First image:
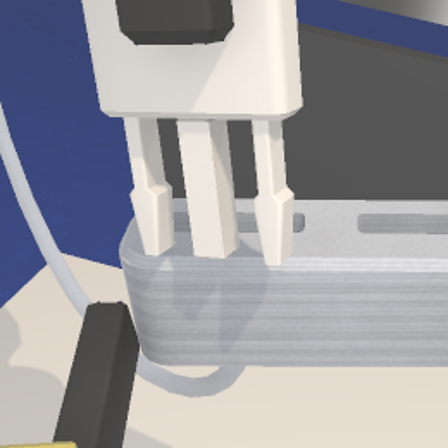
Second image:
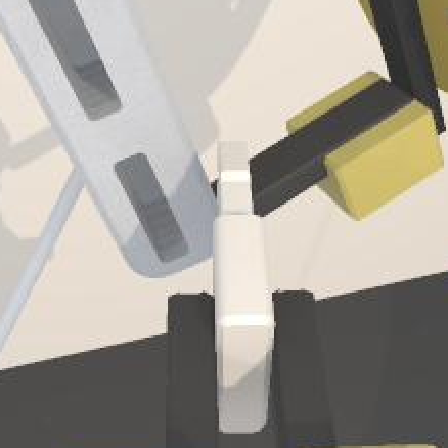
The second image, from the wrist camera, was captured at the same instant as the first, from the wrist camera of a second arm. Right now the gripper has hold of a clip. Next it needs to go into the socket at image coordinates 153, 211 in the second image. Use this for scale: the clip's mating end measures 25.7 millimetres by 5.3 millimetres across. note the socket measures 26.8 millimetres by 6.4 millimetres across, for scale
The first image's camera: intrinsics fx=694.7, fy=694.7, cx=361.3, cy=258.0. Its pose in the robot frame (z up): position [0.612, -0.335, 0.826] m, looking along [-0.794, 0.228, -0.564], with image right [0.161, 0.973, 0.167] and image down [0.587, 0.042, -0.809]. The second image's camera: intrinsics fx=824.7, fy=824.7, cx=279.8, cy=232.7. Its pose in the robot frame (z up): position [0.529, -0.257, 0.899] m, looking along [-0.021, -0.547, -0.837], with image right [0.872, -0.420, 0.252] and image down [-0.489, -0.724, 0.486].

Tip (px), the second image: (231, 189)
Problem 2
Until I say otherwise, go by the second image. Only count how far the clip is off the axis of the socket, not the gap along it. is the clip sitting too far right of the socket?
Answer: yes
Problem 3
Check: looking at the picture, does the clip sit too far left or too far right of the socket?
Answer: Too far right
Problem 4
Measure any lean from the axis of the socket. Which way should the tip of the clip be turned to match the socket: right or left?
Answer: Left
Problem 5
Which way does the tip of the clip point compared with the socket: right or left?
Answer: Right
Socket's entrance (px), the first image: (229, 221)
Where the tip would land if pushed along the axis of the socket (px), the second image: (225, 178)
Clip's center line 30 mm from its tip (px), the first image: (194, 55)
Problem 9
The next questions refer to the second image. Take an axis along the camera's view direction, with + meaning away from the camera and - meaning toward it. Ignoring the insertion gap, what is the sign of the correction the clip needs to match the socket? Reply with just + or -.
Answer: +
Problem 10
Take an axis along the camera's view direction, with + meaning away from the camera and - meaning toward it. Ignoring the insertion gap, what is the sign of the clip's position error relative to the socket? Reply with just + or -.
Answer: -
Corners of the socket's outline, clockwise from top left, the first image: (157, 211), (305, 212), (304, 232), (149, 231)
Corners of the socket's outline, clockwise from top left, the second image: (110, 164), (143, 150), (191, 252), (162, 265)
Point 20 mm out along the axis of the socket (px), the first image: (218, 117)
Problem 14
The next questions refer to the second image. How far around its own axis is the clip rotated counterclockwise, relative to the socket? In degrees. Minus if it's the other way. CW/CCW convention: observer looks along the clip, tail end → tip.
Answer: -17
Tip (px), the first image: (217, 253)
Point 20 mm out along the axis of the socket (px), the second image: (175, 276)
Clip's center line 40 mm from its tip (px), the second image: (242, 360)
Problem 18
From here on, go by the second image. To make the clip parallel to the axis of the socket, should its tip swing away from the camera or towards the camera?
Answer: Away
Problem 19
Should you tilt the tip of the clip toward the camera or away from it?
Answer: away
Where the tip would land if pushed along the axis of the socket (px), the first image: (220, 274)
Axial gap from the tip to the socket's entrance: 4 mm
